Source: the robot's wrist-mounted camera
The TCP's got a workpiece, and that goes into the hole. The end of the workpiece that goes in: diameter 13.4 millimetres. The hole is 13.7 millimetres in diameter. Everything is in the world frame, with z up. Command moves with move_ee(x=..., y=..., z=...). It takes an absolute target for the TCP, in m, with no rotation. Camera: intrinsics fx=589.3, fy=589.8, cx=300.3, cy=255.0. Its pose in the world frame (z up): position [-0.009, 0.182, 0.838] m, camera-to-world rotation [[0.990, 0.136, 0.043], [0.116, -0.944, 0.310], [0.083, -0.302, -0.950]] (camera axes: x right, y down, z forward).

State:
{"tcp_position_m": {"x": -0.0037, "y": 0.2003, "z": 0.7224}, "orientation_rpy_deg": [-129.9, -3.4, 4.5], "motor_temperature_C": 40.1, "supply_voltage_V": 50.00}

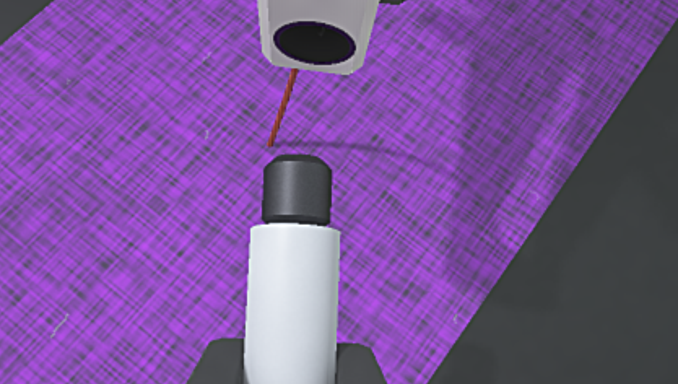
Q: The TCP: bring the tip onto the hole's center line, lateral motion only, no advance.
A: move_ee(x=-0.0037, y=0.1995, z=0.7272)
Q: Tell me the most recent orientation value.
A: [-129.9, -3.4, 4.5]
